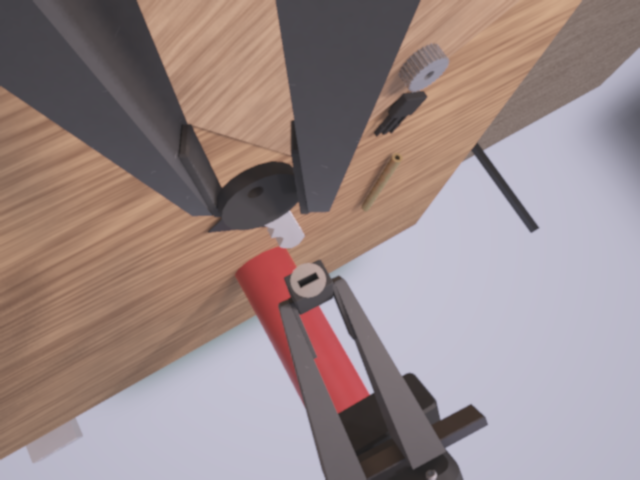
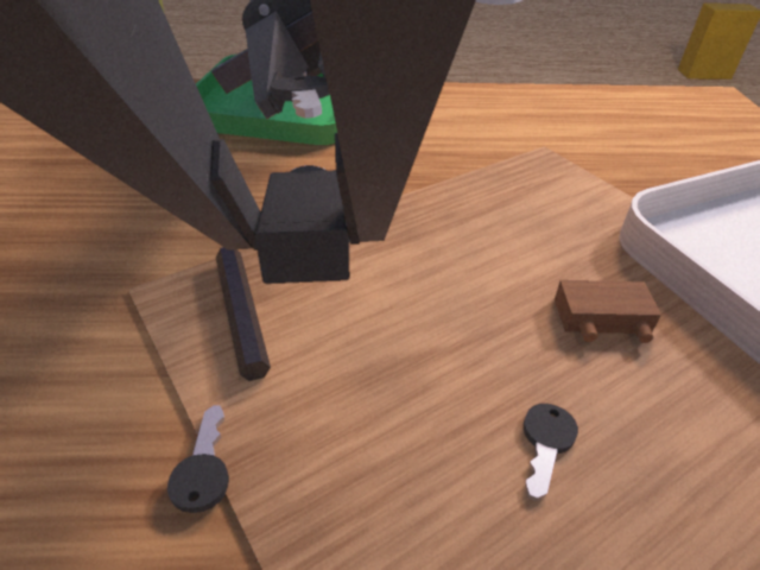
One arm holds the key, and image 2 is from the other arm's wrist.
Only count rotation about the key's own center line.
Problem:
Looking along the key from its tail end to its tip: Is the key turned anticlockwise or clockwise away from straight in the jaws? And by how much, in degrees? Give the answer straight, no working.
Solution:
26° anticlockwise
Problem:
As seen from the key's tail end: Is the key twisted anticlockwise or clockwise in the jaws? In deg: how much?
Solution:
26° anticlockwise
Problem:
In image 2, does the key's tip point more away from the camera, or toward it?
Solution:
toward
